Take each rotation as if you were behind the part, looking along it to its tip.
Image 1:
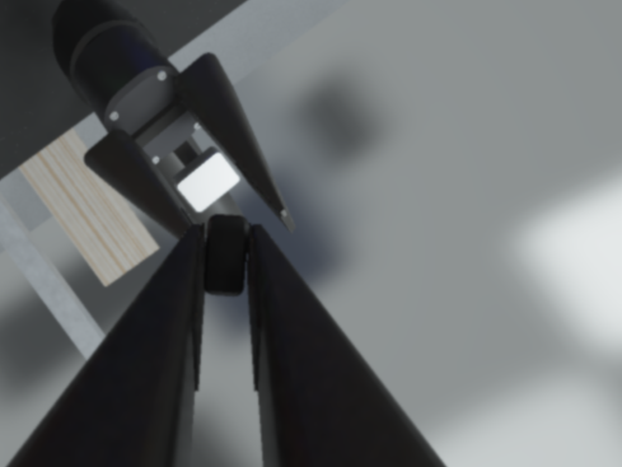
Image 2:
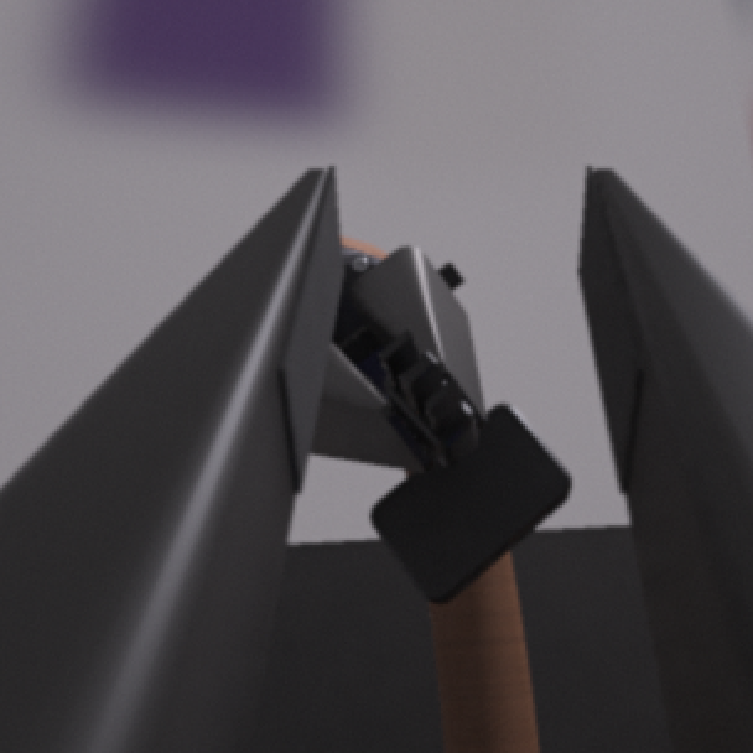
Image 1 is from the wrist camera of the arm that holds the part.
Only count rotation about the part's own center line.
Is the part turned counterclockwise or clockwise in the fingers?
Clockwise
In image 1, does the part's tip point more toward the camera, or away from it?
Away
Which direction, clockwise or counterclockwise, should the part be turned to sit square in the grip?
Counterclockwise
